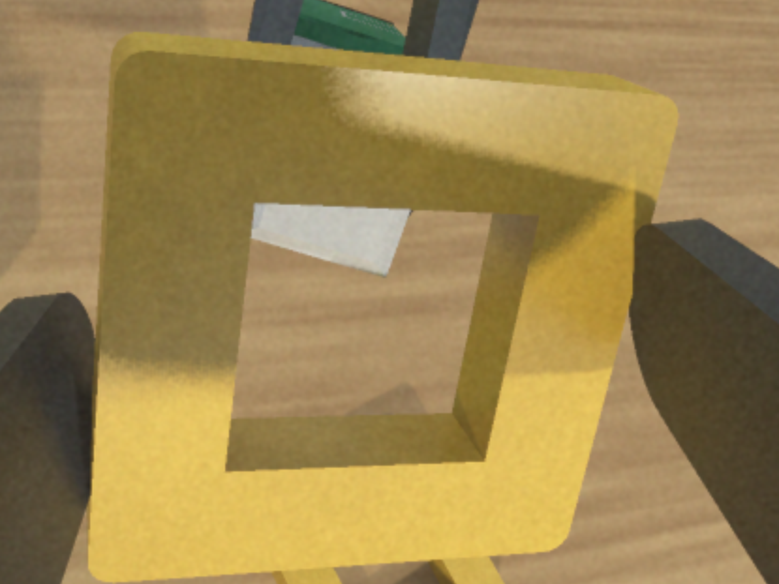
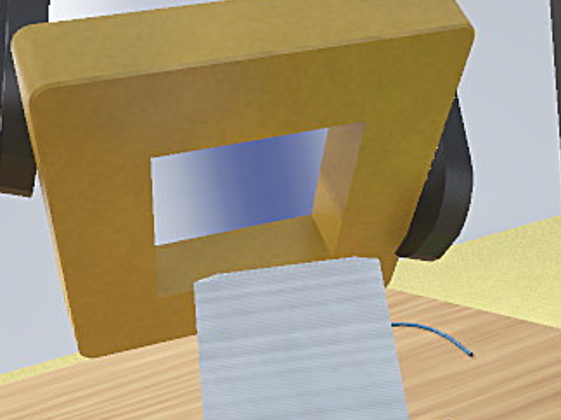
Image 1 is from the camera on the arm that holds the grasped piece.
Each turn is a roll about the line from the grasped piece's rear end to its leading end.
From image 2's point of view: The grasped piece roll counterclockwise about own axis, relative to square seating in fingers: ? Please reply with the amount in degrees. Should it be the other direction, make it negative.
+15
